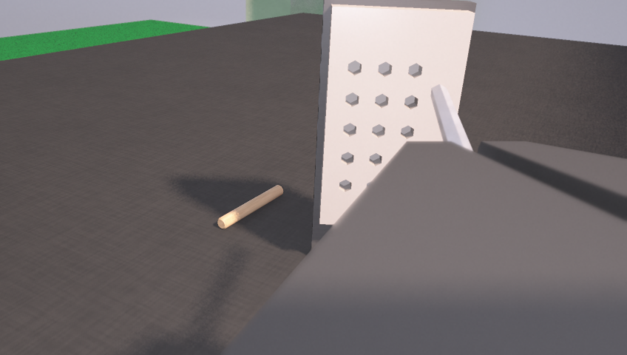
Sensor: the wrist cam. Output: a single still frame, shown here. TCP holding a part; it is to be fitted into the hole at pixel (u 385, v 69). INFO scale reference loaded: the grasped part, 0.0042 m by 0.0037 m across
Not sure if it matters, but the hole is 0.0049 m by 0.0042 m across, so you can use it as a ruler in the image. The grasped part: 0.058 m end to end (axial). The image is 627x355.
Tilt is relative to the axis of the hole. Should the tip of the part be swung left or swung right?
It should be swung left.

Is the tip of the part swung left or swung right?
It's swung right.

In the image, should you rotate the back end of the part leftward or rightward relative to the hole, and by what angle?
Rightward, 8°

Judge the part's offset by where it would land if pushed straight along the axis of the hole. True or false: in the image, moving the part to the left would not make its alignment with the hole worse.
True

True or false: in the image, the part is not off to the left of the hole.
True

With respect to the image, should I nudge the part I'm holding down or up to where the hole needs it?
down

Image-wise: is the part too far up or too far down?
Too far up
